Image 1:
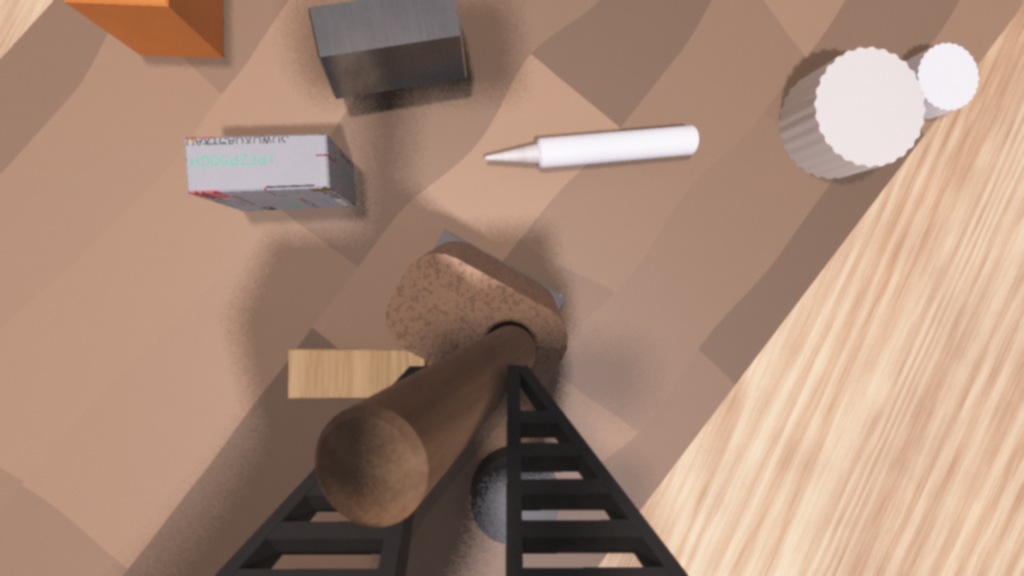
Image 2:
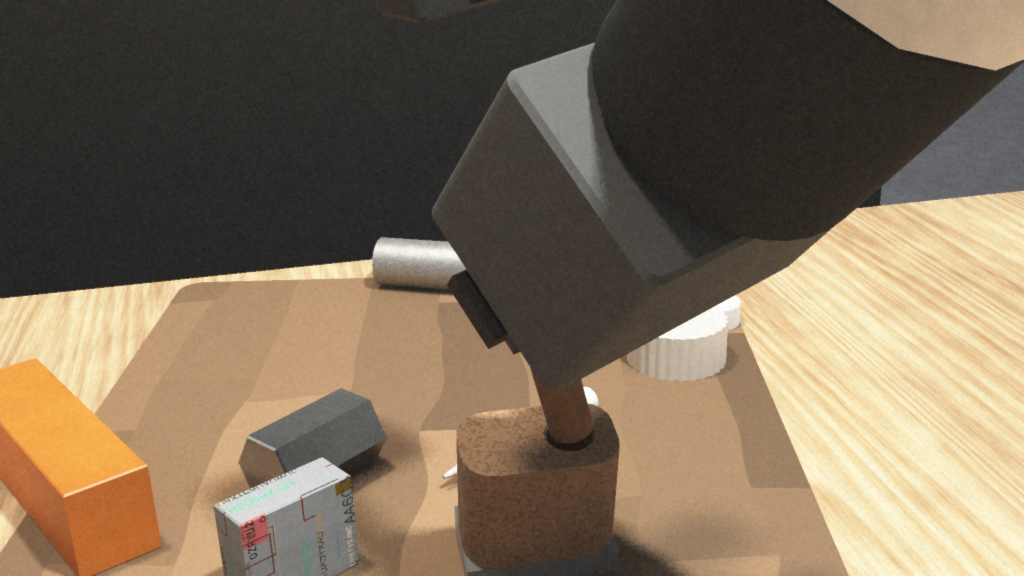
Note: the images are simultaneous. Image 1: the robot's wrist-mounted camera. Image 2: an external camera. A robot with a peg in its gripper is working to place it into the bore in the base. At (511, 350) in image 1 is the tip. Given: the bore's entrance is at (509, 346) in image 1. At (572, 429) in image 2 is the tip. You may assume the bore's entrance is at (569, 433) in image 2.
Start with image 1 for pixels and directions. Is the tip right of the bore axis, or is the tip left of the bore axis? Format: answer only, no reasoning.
Right
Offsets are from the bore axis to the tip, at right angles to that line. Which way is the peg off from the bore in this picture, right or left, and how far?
Right, 0.7 mm
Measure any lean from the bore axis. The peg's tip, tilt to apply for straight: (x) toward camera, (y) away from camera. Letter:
x
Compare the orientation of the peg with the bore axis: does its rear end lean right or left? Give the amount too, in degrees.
12 deg left
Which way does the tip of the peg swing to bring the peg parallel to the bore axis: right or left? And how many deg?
12 deg left
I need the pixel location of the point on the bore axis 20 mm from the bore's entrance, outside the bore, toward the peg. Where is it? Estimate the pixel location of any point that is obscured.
(508, 370)
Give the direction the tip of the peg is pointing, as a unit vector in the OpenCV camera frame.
[0.20, -0.04, 0.98]
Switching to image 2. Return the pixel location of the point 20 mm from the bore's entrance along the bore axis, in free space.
(571, 386)
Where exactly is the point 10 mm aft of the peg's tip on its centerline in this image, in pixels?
(565, 407)
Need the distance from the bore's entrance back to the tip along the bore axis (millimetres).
1.7
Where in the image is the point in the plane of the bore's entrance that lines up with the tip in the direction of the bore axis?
(571, 433)
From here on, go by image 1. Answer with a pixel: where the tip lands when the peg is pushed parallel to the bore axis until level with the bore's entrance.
(511, 348)
